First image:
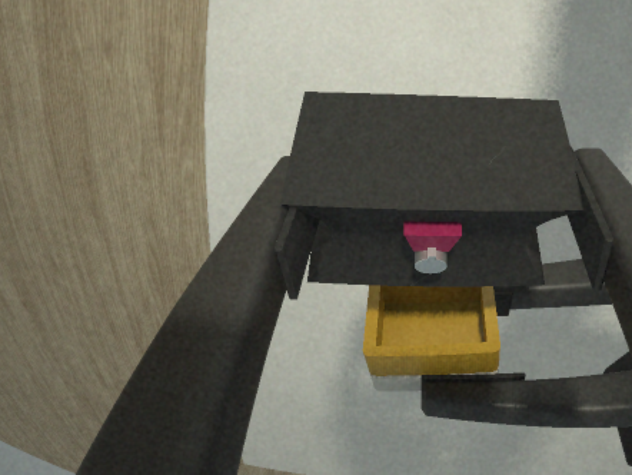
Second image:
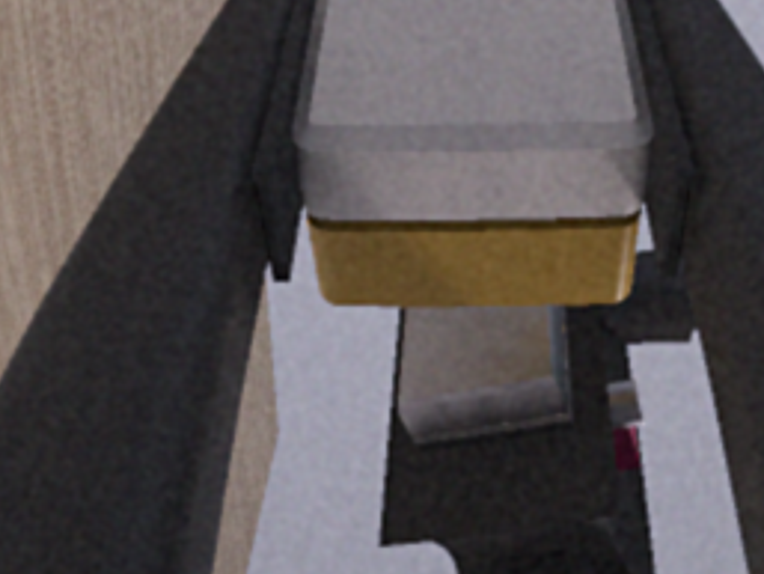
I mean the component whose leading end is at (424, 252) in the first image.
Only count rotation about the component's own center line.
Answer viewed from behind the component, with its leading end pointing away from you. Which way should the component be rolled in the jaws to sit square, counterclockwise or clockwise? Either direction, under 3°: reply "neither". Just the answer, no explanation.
neither
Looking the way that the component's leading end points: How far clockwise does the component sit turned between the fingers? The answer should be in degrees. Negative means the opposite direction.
0
